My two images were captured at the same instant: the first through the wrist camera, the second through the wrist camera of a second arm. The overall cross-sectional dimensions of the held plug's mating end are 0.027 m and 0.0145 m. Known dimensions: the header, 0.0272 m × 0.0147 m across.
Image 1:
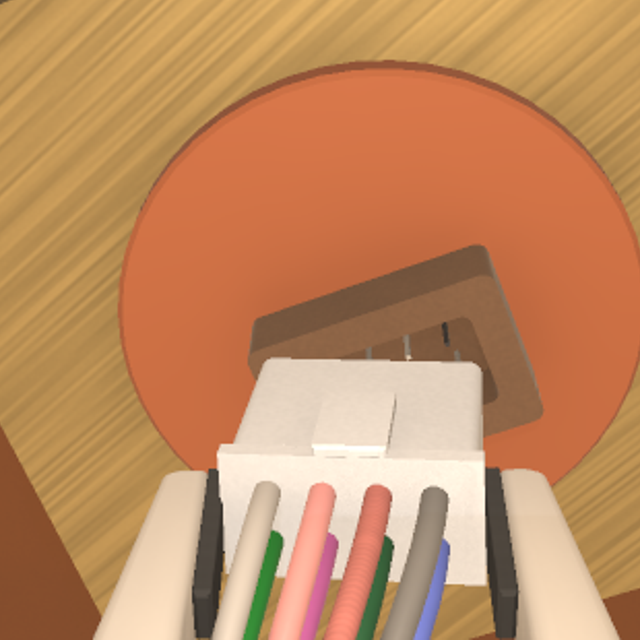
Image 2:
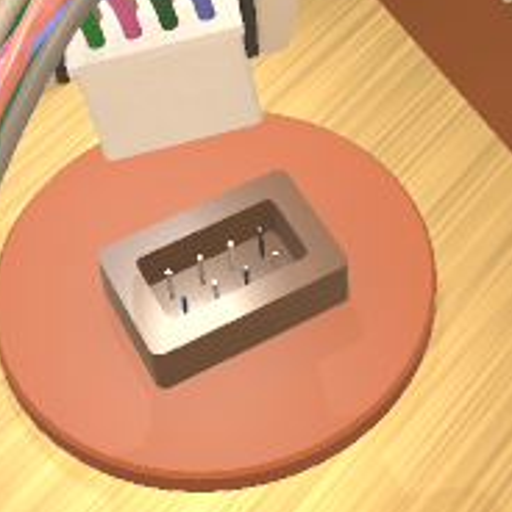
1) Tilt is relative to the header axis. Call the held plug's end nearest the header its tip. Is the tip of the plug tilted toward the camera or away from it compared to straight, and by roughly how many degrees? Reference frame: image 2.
Toward the camera, 3°

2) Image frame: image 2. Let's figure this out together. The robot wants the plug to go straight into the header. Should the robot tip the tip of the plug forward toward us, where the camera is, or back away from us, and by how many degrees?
Back away from us, 3 degrees.

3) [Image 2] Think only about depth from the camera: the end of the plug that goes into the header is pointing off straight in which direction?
Toward the camera

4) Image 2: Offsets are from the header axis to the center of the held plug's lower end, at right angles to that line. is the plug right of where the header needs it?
no

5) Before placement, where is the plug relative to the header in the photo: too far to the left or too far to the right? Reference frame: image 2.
It's too far to the left.

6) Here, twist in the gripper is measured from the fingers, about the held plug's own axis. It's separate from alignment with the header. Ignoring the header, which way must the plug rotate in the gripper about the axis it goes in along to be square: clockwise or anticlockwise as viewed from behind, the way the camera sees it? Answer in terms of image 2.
clockwise

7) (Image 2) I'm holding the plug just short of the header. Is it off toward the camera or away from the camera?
It's off away from the camera.

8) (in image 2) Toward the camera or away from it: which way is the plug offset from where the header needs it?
Away

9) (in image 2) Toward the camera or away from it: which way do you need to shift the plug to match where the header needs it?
Toward

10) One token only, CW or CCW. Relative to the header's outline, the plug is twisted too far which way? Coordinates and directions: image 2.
CW

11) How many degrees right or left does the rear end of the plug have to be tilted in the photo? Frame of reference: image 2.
7° right.

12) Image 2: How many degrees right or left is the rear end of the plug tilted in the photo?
7° left.
